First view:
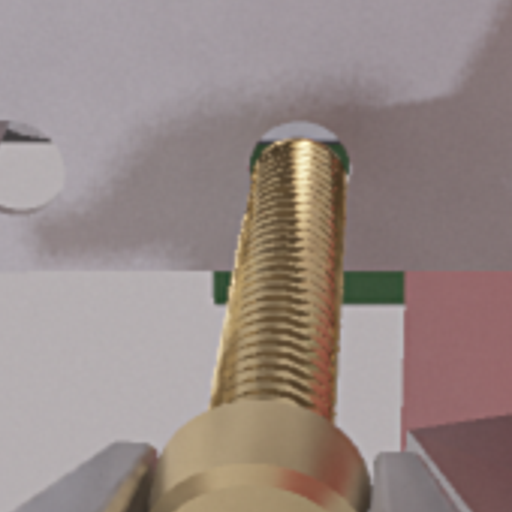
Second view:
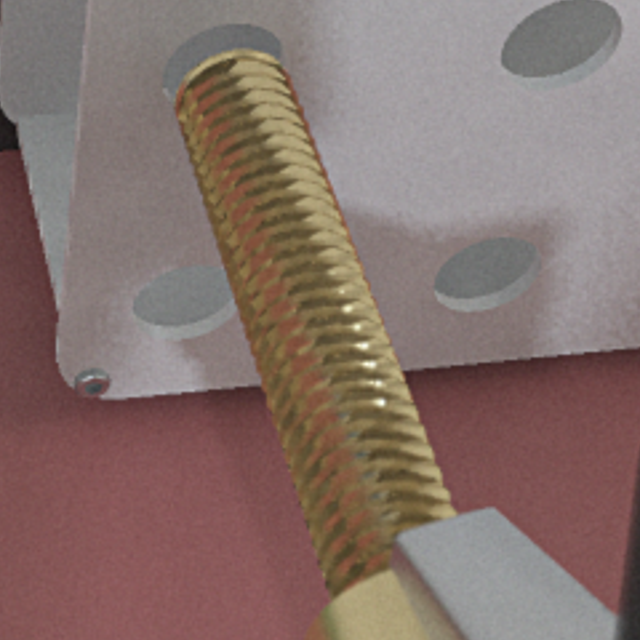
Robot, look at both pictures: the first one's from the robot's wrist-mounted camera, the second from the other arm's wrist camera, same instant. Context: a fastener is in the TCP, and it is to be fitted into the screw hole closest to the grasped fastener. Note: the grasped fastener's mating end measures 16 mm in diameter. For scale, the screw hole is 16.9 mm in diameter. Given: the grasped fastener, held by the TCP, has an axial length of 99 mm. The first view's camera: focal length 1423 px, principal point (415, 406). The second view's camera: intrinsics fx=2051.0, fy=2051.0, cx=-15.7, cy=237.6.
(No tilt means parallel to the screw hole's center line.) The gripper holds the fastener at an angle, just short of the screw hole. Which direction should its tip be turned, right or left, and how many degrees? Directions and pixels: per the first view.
Left, 3 degrees
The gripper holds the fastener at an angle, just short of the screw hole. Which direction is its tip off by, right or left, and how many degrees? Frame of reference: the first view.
Right, 3 degrees
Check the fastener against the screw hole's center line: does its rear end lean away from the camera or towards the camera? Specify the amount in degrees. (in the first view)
Away, 1°
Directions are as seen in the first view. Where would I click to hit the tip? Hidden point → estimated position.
(300, 179)
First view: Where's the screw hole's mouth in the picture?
(299, 170)
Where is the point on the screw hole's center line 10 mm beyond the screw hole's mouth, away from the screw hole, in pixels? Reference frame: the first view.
(299, 194)
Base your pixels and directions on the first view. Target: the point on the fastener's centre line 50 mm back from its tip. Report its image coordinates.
(281, 333)
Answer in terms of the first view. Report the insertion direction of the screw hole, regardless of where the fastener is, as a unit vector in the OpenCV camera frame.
[-0.07, -0.54, 0.84]
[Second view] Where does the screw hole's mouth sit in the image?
(224, 71)
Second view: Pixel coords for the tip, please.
(231, 92)
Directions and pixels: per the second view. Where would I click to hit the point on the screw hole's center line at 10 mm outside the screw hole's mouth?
(242, 123)
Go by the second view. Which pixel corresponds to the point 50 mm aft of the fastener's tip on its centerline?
(329, 373)
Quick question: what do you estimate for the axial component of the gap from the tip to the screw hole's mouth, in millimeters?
4 mm
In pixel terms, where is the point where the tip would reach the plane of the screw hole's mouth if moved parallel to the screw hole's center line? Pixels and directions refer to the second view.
(224, 71)
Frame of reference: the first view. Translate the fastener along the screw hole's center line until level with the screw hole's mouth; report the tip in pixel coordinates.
(300, 170)
